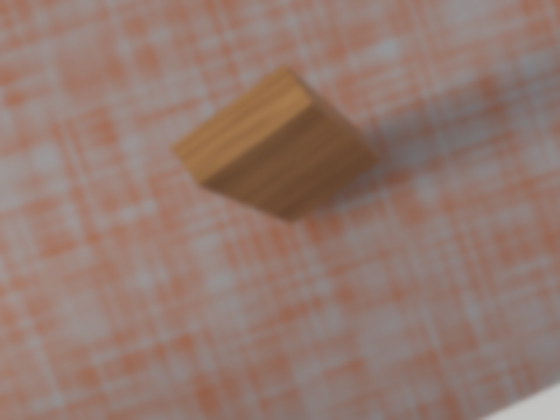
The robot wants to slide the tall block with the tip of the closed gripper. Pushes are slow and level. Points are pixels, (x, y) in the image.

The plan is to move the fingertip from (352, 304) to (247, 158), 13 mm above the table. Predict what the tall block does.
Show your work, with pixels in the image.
In the image, it goes mostly up.
The center of mass is at (288, 154). Projected to the push's height, it's at (313, 169).
The push's line passes left of the center of mass.
Pushing up, left of the center of mass, turns it clockwise.
Answer: It slides, and turns clockwise by about 60° (seen from above).
